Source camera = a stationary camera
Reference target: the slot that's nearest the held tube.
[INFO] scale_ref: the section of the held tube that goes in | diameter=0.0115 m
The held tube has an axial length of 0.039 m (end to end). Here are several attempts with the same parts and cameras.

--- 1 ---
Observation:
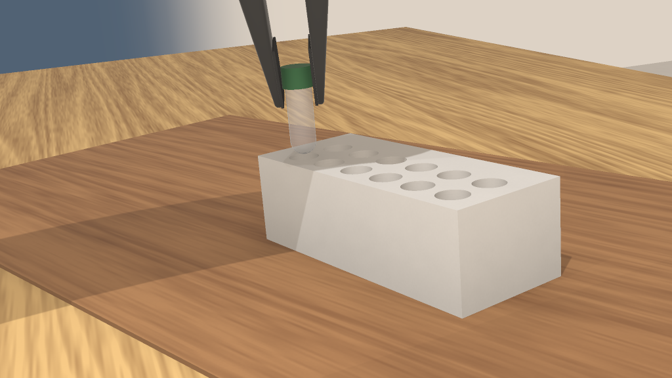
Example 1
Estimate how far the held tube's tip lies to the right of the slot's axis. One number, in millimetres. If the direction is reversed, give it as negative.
0.4

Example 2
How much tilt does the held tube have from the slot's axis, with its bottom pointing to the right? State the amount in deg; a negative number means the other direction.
0

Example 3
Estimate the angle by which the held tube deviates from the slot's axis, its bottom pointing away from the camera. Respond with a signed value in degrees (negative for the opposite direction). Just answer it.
0
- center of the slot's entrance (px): (303, 156)
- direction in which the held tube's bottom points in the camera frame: [0.08, 0.96, 0.27]

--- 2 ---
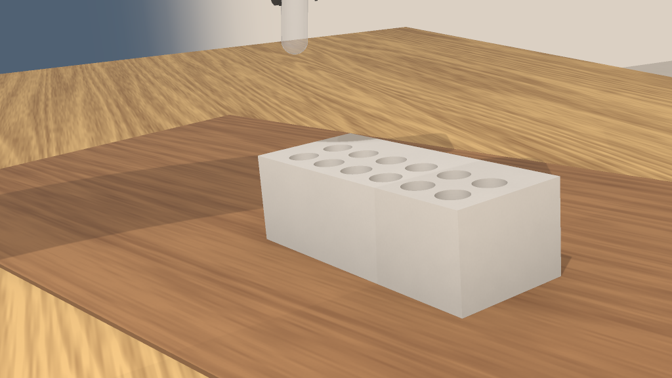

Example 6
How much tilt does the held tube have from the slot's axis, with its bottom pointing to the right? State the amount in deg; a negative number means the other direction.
-5

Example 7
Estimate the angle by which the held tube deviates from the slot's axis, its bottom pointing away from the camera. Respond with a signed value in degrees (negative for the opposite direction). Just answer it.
4
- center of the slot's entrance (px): (303, 156)
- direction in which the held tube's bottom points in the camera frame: [-0.01, 0.94, 0.33]

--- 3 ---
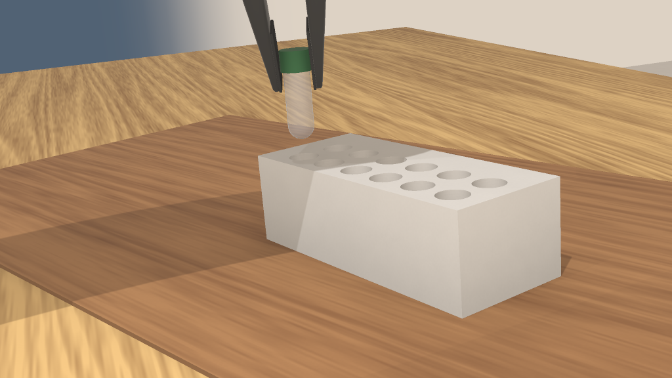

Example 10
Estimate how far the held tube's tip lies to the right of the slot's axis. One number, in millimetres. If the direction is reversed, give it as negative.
0.0

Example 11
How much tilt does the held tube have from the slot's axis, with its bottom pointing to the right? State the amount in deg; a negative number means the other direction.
0

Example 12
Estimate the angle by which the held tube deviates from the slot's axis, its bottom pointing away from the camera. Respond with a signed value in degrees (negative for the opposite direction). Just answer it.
0
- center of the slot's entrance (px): (303, 156)
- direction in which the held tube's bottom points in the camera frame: [0.08, 0.96, 0.27]

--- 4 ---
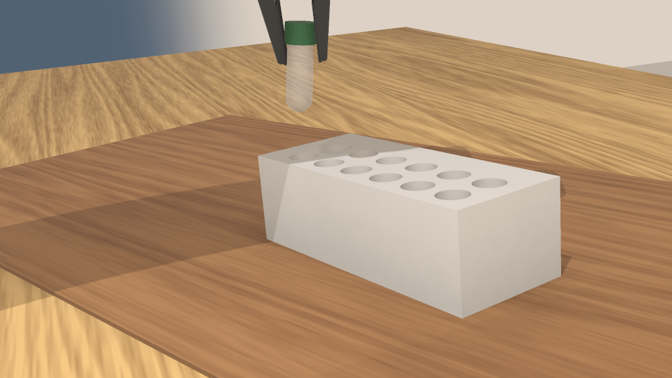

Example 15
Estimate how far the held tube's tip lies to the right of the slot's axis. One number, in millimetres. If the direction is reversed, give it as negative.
-0.3

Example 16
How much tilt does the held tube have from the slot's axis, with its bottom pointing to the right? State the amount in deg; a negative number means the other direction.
-6
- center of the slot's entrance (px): (303, 156)
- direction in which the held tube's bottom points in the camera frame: [-0.03, 0.96, 0.27]

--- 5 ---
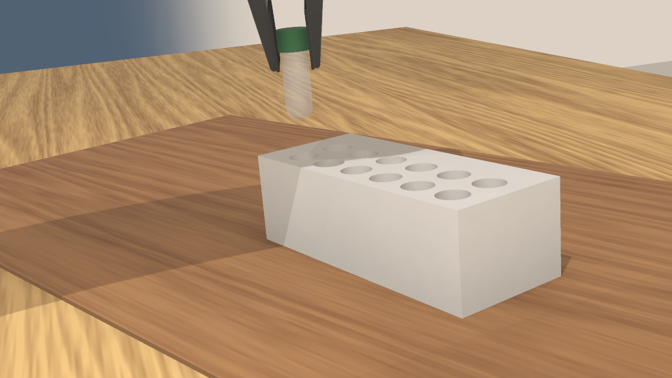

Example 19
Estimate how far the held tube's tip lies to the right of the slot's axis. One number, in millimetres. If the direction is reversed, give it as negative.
0.0

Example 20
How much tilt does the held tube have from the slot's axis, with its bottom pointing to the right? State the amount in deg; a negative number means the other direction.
0

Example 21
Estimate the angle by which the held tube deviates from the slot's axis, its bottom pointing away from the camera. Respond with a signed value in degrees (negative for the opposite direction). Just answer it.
0
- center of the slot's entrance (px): (303, 156)
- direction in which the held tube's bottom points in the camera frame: [0.08, 0.96, 0.28]
